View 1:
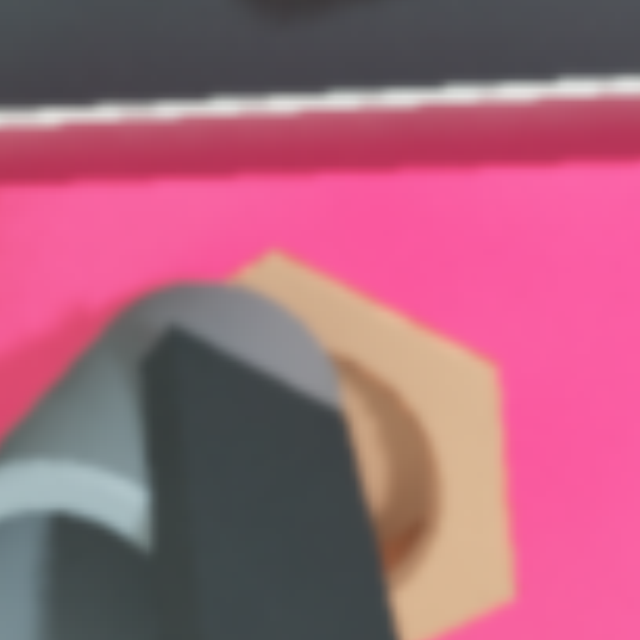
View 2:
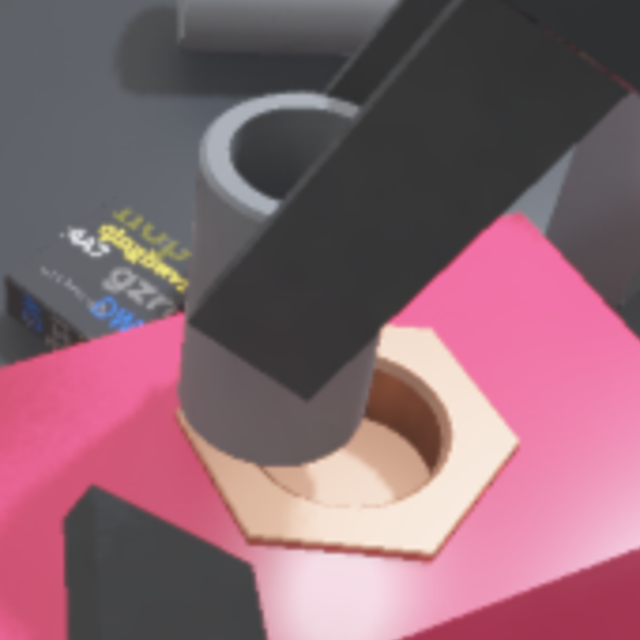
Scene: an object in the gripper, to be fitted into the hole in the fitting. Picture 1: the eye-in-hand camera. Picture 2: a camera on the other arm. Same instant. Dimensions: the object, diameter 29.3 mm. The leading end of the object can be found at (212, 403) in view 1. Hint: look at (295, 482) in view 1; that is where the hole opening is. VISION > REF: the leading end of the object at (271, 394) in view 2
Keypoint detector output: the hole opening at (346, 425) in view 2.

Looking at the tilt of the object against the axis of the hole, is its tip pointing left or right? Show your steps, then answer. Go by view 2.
Tip at (271, 394)
30 mm back along its center line: (293, 252)
If it were straight, that would be at (281, 251)
The difference has a component of 12.4 px right
At about 7.05 px/mm, that's 12.4 / 7.05 = 1.8 mm
Its tail end leans asin(1.8 / 30) = 3° that way, so its tip points left
Answer: Left
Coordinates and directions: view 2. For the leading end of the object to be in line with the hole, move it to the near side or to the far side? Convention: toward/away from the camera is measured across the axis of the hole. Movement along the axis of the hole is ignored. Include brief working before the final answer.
View 2: tip at (271, 394), hole at (346, 425)
View 1: tip at (212, 403), hole at (295, 482)
Let g be the gap along the axis, d the offset away from view 2's camera, and s the offset to the right in view 2
s ≈ -12.0 mm
In view 2 it looks 3.3 mm out along the axis: 0.67 g + 0.74 d + 0.03 s = 3.3
In view 1 it looks -2.1 mm out along the axis: 0.48 g - 0.87 d - 0.07 s = -2.1
Solving: g = 1.1 mm, d = 4.0 mm
Answer: Near side
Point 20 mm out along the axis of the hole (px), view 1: (242, 563)
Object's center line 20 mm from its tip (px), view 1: (160, 482)
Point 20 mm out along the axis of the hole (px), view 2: (357, 333)
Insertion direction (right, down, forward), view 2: [0.00, 0.72, 0.70]
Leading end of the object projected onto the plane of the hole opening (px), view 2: (270, 398)
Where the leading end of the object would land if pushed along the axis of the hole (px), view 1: (215, 400)
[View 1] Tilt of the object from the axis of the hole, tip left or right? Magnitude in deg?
3° left
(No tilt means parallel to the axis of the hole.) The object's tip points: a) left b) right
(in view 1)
a
